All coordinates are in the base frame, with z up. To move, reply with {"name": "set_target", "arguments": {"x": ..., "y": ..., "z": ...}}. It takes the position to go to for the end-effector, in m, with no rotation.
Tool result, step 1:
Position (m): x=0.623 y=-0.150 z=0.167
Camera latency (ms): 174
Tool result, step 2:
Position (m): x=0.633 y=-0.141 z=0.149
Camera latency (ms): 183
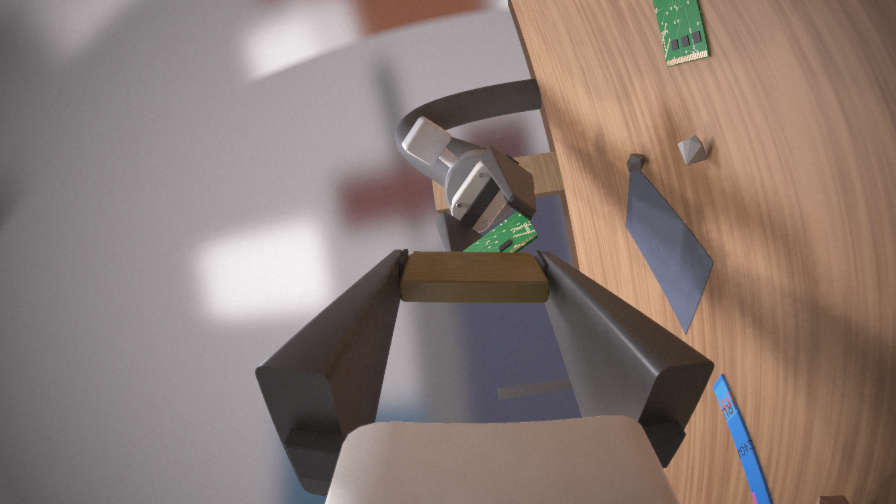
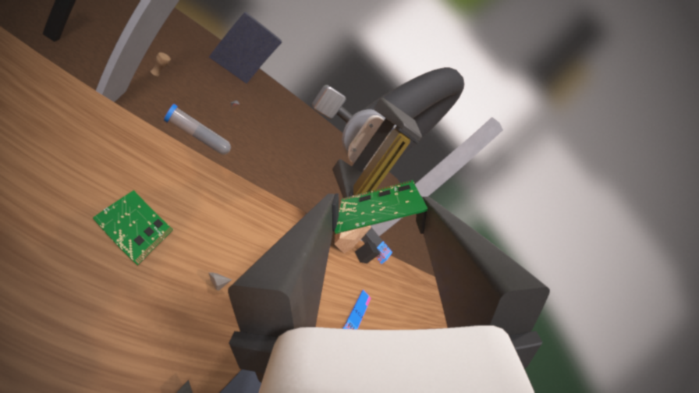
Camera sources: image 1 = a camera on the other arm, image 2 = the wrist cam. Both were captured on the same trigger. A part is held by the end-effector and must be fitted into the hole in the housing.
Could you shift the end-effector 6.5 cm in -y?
{"name": "set_target", "arguments": {"x": 0.633, "y": -0.206, "z": 0.149}}
